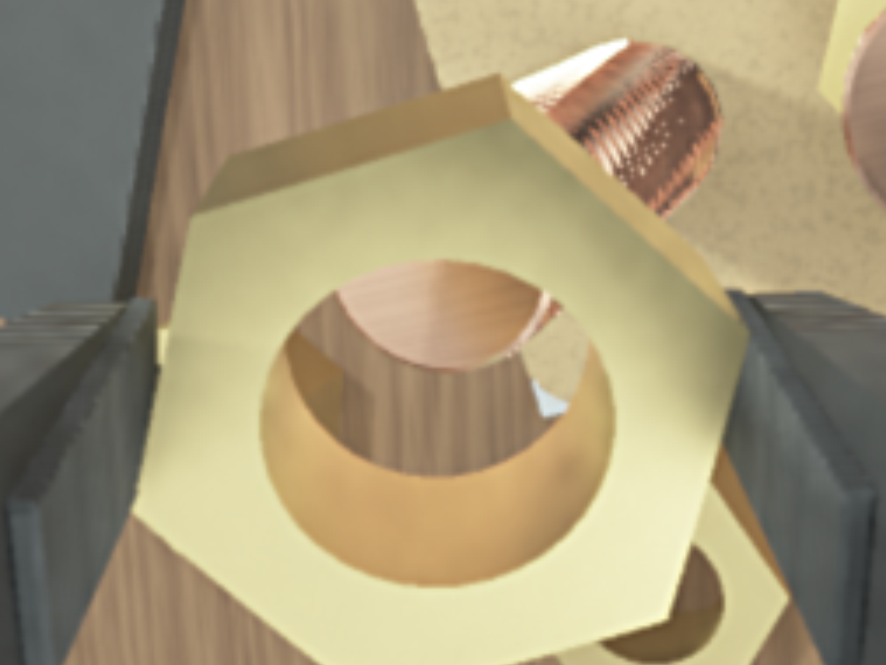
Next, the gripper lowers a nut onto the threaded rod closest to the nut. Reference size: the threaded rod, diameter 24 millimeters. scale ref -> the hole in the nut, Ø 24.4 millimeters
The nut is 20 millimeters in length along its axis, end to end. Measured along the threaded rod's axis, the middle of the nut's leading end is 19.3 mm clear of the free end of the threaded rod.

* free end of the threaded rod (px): (434, 255)
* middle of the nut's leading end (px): (436, 338)
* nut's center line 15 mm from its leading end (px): (437, 403)
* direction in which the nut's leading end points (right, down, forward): [0.04, -0.09, 1.00]
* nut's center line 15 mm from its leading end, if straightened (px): (362, 394)
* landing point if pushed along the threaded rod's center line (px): (512, 281)
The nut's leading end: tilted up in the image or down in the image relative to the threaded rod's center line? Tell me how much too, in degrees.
1 deg up
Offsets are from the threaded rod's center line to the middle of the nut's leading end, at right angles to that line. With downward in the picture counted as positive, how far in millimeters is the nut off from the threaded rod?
+1.7 mm
